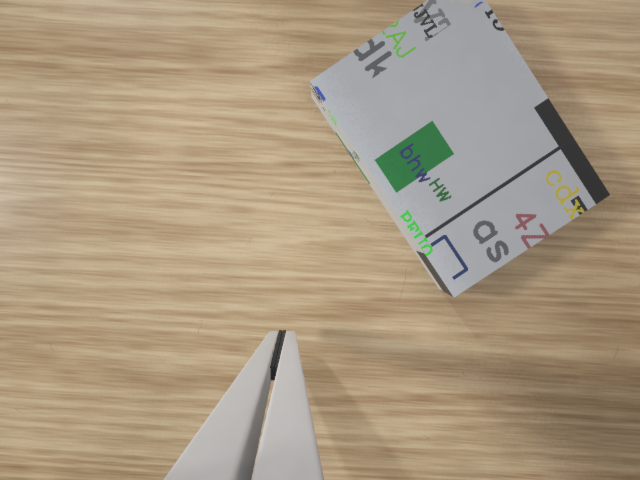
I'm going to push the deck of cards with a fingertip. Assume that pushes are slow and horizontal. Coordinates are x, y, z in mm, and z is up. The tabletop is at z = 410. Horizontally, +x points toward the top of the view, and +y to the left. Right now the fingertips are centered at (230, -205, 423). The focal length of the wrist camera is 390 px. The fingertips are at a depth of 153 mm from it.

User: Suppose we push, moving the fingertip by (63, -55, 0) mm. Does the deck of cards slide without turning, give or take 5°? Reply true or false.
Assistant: true

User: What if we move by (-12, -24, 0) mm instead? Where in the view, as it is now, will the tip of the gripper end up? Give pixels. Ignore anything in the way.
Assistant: (343, 365)
